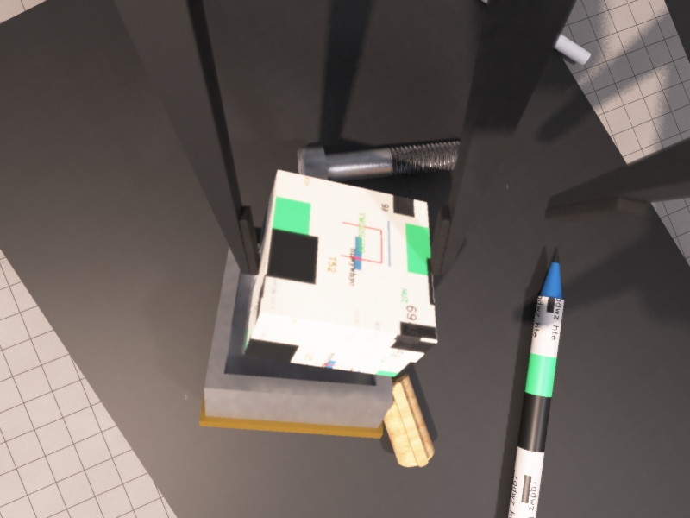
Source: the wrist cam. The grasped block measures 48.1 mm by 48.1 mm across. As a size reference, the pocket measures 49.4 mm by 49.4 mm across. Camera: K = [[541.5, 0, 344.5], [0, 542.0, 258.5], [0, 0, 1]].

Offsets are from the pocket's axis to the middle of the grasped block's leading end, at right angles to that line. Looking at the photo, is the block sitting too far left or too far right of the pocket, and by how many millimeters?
Too far right, 5.8 mm
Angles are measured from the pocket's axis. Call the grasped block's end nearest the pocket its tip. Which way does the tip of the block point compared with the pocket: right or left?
Left
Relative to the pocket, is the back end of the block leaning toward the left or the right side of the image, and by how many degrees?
Toward the right side, 8 degrees
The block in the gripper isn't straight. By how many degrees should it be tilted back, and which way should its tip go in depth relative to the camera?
5°, tip toward the camera
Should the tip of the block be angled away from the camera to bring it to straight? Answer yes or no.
no
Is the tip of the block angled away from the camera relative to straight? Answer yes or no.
yes
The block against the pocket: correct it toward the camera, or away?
away
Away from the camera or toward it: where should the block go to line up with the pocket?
Away from it
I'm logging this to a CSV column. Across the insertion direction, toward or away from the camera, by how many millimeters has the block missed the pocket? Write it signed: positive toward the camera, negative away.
2.2
